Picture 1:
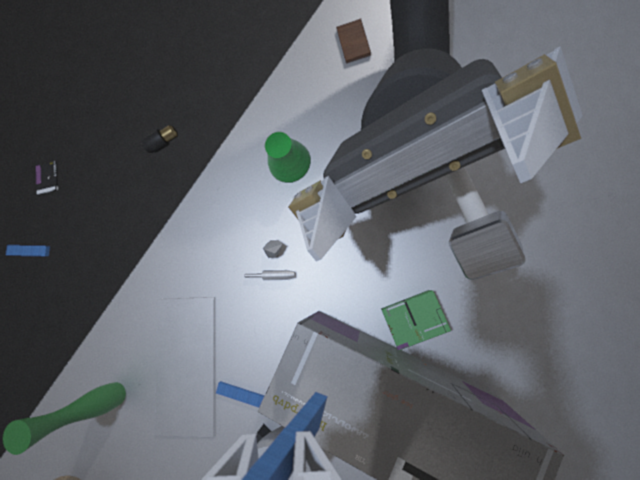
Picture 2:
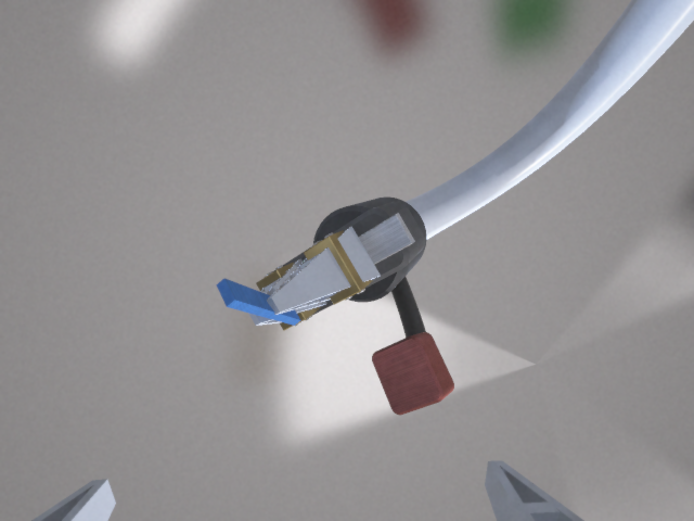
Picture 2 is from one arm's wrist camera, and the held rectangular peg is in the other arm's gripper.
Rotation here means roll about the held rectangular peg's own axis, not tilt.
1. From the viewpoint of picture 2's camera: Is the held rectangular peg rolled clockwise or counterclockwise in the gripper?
Counterclockwise

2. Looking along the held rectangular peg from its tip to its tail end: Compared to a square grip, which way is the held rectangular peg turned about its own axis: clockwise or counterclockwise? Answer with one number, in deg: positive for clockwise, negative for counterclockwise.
-17.5
